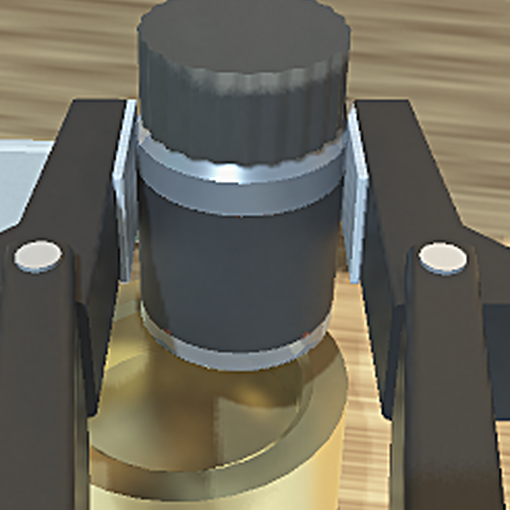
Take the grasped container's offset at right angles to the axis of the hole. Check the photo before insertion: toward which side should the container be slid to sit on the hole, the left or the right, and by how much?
The left, 7.9 mm
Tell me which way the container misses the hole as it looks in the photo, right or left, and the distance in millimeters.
Right, 7.9 millimeters
